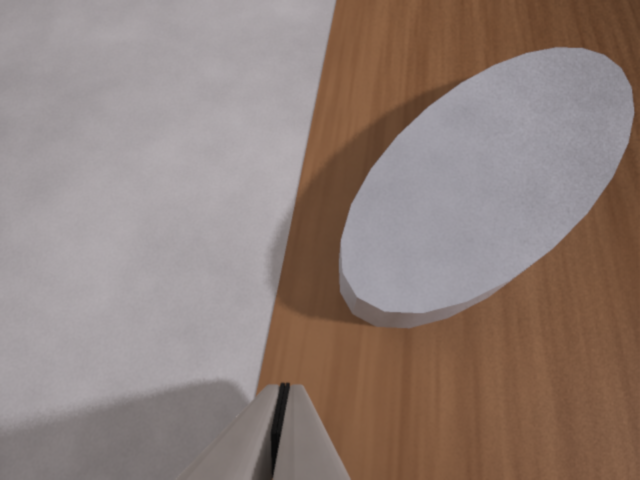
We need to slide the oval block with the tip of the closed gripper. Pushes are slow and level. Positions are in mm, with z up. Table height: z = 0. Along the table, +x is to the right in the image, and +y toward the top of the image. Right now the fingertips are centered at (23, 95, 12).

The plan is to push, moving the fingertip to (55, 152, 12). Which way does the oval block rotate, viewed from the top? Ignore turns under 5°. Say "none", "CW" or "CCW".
CW

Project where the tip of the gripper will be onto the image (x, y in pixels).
(392, 212)
